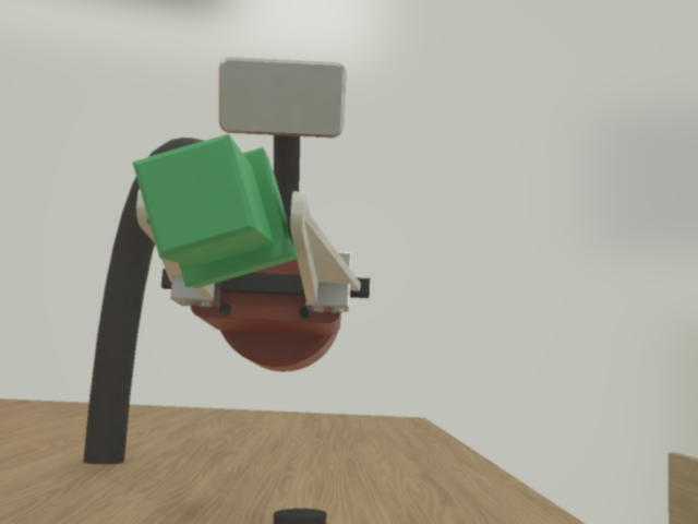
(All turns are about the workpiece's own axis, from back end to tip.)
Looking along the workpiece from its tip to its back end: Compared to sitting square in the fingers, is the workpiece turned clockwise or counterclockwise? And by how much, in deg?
19° counterclockwise
